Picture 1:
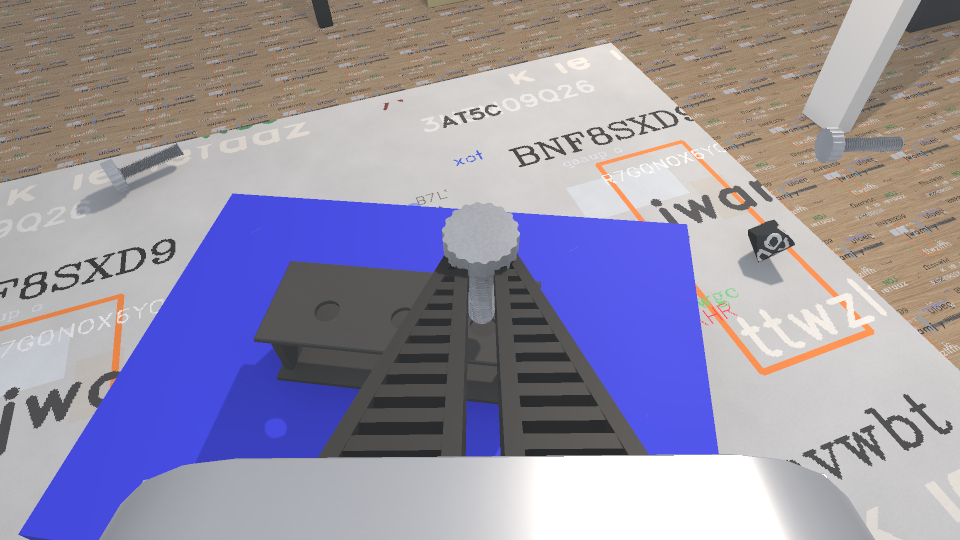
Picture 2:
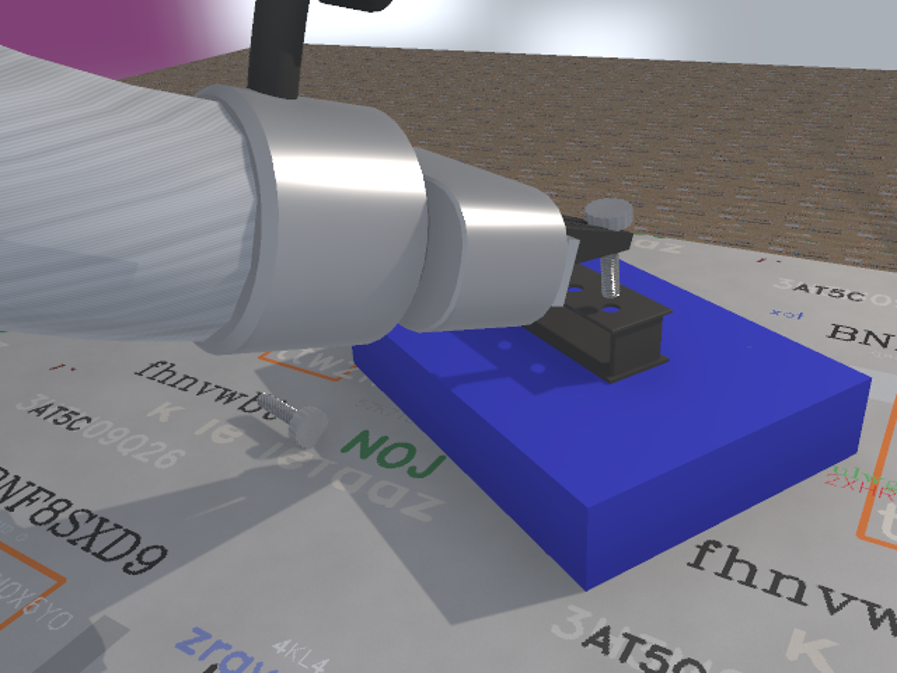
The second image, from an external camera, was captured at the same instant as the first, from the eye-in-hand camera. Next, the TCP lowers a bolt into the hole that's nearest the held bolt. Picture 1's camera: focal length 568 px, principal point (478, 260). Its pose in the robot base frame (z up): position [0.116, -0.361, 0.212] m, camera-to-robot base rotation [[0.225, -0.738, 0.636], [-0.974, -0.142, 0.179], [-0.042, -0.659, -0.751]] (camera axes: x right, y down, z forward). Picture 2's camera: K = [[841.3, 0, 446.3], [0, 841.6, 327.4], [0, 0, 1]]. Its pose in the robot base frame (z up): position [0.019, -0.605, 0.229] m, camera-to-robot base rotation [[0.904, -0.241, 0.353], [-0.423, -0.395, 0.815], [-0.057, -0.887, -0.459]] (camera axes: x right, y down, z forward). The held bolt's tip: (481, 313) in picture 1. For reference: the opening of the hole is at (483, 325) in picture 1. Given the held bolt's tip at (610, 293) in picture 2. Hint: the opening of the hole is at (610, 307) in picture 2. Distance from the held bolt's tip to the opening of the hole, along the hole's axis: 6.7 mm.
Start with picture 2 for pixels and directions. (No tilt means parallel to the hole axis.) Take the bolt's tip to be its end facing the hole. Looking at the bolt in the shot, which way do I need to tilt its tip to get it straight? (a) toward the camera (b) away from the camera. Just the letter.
a
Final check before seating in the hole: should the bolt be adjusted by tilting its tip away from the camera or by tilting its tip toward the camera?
It should be adjusted by tilting its tip 6° toward the camera.
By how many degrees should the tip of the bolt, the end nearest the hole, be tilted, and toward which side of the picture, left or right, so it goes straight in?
3° to the left
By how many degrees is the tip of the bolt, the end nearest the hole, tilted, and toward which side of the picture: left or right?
3° to the right
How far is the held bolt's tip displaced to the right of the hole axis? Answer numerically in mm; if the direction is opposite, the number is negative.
0
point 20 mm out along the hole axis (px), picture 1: (480, 285)
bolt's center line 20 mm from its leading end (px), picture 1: (481, 277)
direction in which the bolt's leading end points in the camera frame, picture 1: [0.01, 0.57, 0.82]
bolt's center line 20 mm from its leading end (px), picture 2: (609, 253)
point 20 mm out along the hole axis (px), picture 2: (612, 265)
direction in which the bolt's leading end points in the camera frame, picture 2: [0.13, 0.83, 0.54]
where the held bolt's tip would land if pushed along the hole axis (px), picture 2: (610, 307)
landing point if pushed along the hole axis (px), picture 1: (482, 325)
